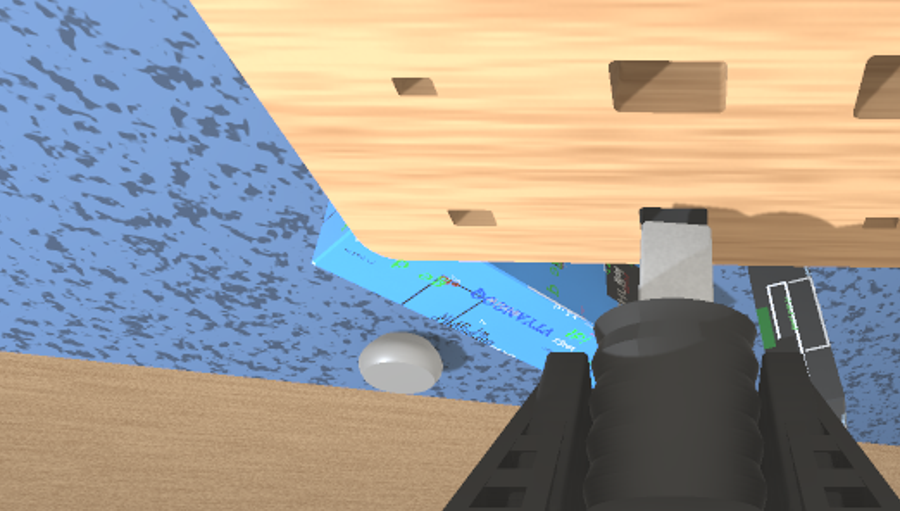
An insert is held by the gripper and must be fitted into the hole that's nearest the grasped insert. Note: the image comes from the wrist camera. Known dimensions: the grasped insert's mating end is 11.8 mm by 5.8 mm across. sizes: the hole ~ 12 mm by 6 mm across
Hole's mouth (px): (673, 220)
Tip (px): (675, 233)
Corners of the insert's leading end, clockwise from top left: (644, 220), (709, 225), (704, 245), (642, 240)
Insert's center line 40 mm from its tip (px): (675, 457)
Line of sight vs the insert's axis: 52°
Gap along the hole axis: 6.3 mm
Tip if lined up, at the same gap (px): (672, 246)
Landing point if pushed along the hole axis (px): (676, 206)

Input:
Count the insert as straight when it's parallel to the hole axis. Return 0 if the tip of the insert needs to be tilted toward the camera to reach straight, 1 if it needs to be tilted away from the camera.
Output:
1

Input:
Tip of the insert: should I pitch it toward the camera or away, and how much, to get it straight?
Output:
Away, 4°

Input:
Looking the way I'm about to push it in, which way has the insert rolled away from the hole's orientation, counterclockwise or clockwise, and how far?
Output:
Clockwise, 8°.

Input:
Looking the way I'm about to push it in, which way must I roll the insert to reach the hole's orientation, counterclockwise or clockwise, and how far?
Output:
Counterclockwise, 8°.

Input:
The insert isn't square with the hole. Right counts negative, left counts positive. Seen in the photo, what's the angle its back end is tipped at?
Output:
-2°

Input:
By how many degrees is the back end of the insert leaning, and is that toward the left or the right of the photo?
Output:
2°, toward the right.

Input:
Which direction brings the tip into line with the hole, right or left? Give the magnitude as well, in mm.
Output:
Left, 0.4 mm

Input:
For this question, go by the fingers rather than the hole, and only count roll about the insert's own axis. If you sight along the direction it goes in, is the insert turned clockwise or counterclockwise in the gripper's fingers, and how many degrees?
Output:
Clockwise, 7 degrees

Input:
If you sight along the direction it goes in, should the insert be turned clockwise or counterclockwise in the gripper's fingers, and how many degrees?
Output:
Counterclockwise, 7 degrees

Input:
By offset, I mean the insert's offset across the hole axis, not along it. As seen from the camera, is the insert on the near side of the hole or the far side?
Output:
near

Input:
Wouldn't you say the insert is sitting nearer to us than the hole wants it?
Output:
Yes
